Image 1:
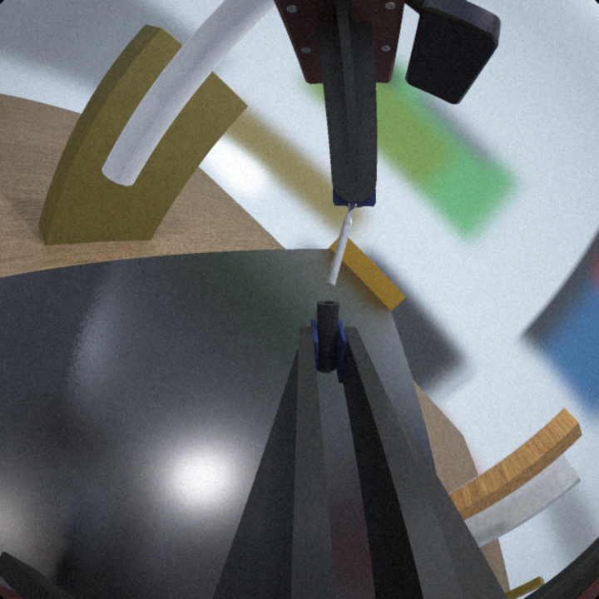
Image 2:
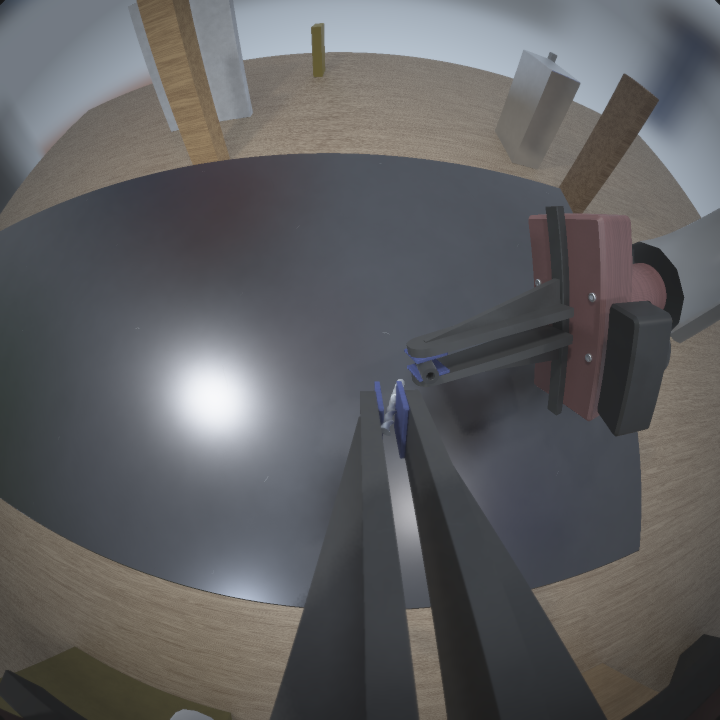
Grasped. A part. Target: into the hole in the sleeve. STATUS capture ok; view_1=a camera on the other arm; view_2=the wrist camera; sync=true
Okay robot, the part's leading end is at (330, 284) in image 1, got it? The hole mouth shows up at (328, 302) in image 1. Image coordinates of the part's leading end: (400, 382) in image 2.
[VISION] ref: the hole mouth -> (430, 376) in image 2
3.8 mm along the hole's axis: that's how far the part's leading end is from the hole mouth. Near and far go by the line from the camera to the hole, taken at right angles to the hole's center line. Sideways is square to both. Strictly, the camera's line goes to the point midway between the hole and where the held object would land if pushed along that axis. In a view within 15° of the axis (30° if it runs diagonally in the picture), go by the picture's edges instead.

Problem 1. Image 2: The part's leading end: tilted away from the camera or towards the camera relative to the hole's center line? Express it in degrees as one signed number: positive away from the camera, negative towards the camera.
17
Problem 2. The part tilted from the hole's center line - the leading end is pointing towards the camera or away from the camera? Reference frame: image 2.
away
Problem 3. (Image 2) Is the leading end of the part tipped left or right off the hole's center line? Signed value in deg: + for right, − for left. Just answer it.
6
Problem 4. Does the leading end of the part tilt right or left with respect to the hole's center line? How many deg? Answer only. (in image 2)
right, 6 deg
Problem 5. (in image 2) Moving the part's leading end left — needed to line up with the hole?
no
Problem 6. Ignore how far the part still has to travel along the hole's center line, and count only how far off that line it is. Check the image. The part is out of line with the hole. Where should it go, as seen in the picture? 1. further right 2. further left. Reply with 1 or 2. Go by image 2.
1
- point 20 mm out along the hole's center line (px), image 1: (329, 240)
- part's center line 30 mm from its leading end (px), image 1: (350, 210)
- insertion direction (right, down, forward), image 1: [-0.01, 0.98, 0.21]
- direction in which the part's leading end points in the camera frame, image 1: [-0.28, 0.96, 0.04]
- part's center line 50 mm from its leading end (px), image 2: (386, 428)
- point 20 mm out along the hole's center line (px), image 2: (442, 400)
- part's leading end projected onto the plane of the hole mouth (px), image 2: (399, 378)
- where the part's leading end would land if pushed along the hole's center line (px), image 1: (329, 295)
